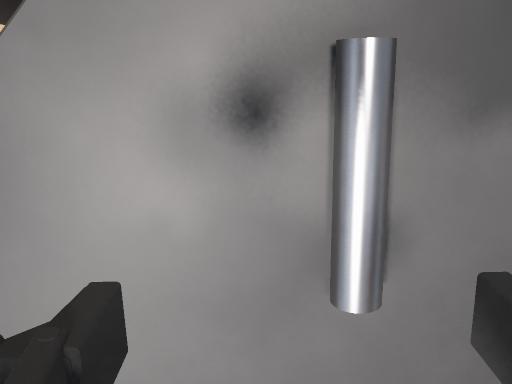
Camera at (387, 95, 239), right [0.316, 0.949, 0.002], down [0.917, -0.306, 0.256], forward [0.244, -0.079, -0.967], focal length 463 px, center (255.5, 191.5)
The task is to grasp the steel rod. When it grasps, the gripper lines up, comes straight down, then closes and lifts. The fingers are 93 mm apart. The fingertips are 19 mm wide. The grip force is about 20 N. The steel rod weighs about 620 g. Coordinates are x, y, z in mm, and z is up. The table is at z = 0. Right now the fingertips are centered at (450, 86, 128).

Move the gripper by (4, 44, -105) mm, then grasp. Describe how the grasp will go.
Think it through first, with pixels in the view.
Open fingertips: (271, 186) and (465, 181)
Their height above the table: 23 mm
Way in: clear.
The fingers overlap it by 4 mm from their tips.
They meet a corner or a slope.
That's too steep for friction to hold.
Answer: It slips out of the fingers as they lift.
